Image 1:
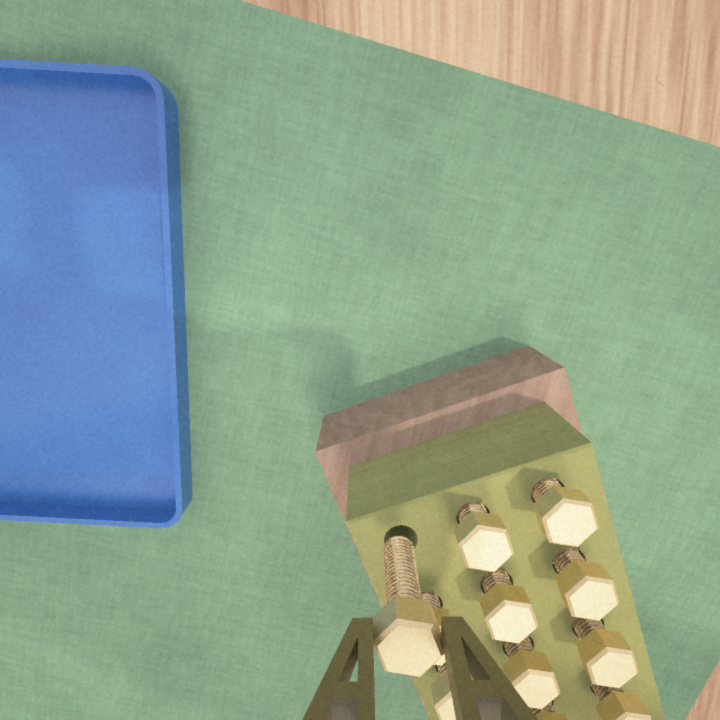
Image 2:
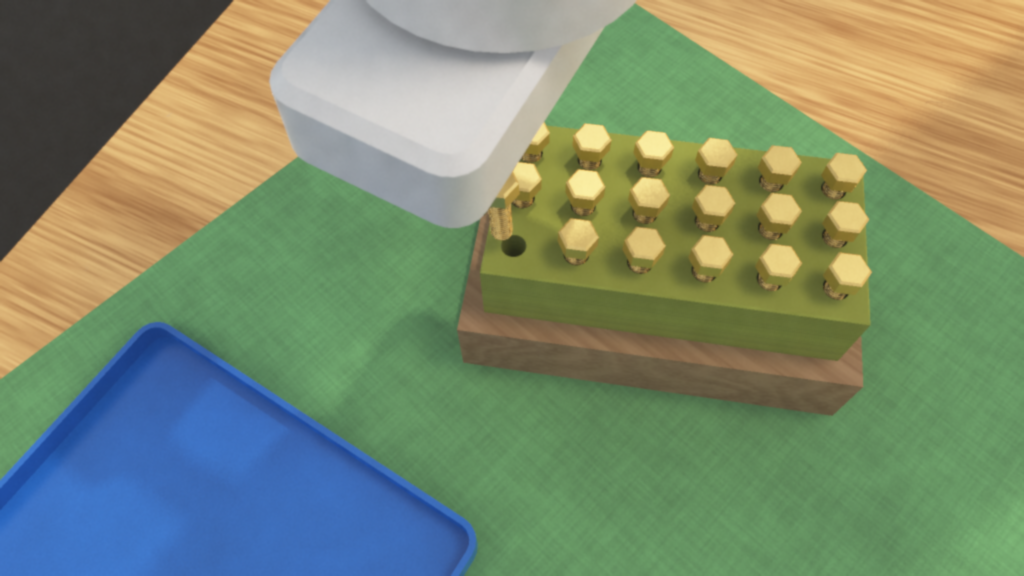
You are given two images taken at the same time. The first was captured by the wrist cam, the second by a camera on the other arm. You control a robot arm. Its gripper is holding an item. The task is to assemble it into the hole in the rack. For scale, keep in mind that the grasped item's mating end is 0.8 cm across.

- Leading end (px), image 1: [398, 548]
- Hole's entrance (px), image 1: [400, 540]
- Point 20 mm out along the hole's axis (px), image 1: [407, 591]
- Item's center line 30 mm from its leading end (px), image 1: [408, 642]
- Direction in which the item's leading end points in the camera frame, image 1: [0.02, -0.22, 0.97]
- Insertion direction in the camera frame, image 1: [0.01, -0.24, 0.97]
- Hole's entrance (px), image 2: [513, 245]
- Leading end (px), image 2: [501, 231]
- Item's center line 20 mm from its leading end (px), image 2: [498, 200]
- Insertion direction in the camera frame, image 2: [0.02, 0.46, 0.89]
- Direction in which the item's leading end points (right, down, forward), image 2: [0.04, 0.46, 0.89]
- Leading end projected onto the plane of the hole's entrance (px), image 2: [502, 244]
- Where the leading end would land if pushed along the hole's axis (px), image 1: [396, 527]

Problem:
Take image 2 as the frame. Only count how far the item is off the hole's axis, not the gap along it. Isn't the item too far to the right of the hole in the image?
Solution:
No

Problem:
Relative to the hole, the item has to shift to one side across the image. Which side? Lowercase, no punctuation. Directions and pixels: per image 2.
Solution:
right

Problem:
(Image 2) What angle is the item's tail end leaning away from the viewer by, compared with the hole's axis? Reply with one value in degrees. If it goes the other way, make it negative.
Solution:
0

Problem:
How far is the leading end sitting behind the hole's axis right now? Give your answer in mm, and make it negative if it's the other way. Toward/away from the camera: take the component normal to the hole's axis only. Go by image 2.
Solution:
0.9
